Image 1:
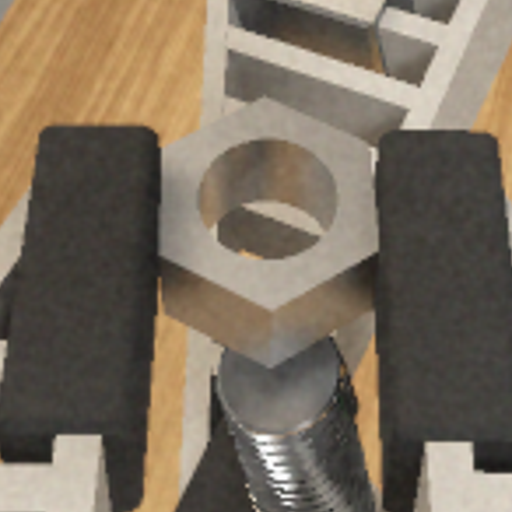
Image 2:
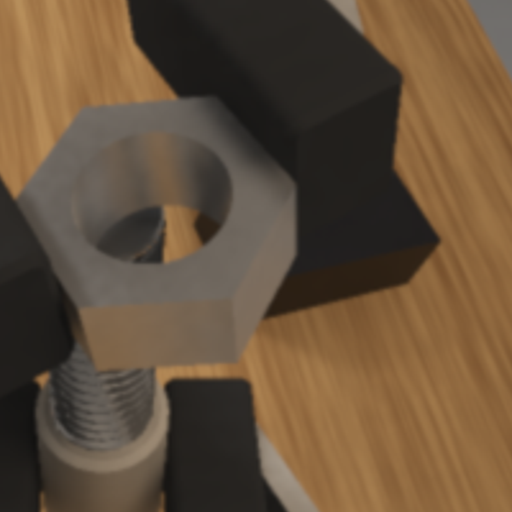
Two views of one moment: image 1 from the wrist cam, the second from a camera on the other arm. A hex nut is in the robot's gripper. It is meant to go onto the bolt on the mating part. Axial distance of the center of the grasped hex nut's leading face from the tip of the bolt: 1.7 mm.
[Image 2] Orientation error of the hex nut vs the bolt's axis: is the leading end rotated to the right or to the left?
Right

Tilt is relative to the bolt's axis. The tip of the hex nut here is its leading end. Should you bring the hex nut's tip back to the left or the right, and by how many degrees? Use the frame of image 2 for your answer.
The left, 7°

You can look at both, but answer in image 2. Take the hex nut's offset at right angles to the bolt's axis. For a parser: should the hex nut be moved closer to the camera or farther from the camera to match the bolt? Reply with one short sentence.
It should be moved farther from the camera.

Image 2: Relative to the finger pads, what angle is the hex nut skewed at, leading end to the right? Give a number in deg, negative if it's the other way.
0

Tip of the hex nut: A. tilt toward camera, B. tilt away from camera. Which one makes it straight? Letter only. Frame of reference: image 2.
A

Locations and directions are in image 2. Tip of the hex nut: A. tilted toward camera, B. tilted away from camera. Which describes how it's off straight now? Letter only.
B
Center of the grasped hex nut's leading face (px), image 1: (266, 259)
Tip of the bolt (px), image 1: (278, 370)
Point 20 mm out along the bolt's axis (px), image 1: (226, 180)
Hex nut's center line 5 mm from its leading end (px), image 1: (267, 214)
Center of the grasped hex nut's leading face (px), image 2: (163, 266)
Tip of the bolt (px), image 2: (101, 210)
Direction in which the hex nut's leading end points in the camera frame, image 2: [0.13, 0.63, 0.76]
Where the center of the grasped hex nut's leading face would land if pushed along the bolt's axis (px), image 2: (162, 284)
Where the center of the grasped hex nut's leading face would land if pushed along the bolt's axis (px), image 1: (270, 274)
